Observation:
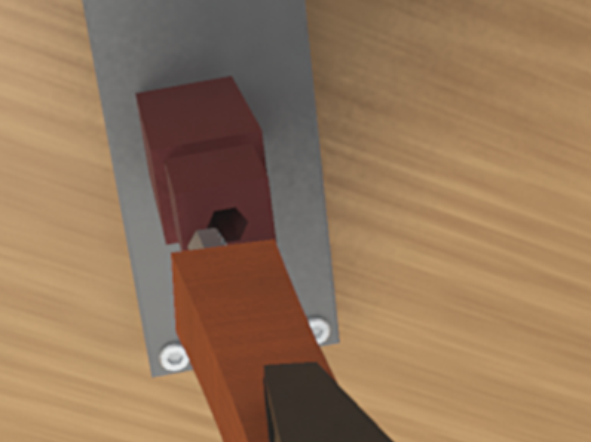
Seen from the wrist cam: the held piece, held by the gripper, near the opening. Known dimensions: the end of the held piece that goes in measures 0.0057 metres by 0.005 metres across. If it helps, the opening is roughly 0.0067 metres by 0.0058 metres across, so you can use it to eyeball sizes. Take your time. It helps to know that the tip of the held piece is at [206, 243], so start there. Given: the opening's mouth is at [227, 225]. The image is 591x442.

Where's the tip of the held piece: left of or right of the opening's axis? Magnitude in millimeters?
3.9 mm left
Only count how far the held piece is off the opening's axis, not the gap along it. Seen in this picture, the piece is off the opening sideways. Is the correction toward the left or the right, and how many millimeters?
Toward the right, 3.9 mm
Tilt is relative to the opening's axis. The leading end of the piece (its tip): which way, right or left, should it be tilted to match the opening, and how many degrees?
Right, 3°
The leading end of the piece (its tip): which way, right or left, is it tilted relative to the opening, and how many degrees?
Left, 3°
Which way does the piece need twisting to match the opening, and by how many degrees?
Counterclockwise, 5°
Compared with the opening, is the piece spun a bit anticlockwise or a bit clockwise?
clockwise
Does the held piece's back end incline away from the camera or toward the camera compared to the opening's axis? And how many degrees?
1° away
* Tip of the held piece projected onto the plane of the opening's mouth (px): [202, 230]
